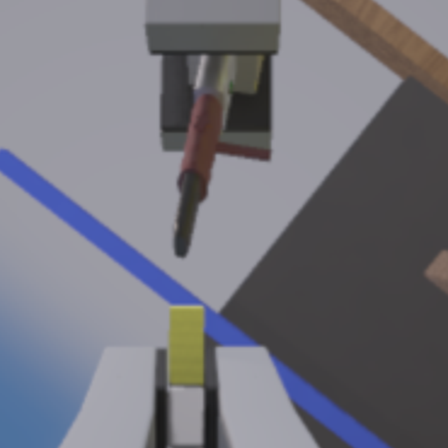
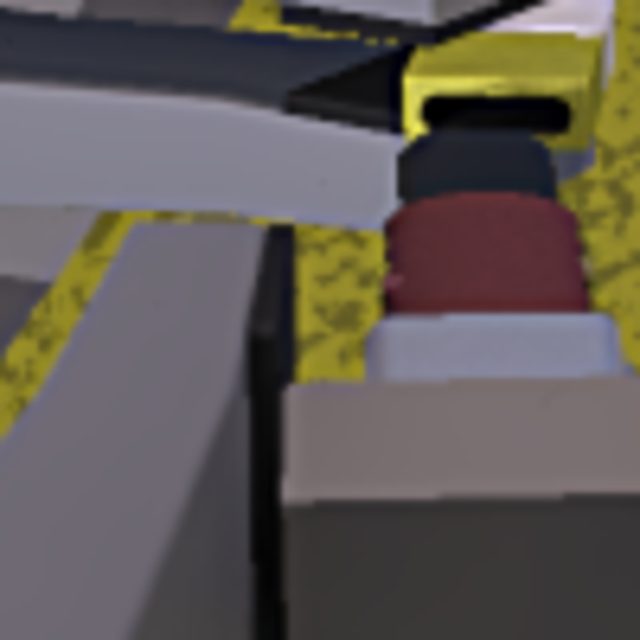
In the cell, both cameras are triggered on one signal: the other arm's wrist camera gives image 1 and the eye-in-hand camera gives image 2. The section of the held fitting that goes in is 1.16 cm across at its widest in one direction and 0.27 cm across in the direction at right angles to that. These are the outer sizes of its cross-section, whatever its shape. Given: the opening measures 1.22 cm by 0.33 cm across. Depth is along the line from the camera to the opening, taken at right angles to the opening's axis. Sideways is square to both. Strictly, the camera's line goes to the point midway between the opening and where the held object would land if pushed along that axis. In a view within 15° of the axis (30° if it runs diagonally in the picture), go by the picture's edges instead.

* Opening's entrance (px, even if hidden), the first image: (187, 313)
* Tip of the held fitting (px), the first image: (179, 247)
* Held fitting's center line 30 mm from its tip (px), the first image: (211, 101)
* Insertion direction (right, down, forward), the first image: [-0.02, 0.98, -0.17]
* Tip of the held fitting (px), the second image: (474, 144)
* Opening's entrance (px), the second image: (495, 114)
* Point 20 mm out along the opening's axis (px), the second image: (461, 202)
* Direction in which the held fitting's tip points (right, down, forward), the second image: [-0.06, -0.50, 0.86]
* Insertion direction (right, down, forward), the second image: [0.12, -0.34, 0.93]
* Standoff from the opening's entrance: 11.7 mm
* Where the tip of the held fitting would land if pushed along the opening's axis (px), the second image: (493, 96)
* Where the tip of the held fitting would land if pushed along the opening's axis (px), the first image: (178, 313)
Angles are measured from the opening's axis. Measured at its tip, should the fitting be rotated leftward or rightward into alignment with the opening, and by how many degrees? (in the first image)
Rightward, 10°
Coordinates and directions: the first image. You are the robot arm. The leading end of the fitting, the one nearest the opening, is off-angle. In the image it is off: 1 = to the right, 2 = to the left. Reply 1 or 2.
2
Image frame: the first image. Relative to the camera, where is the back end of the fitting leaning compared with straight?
Away from the camera
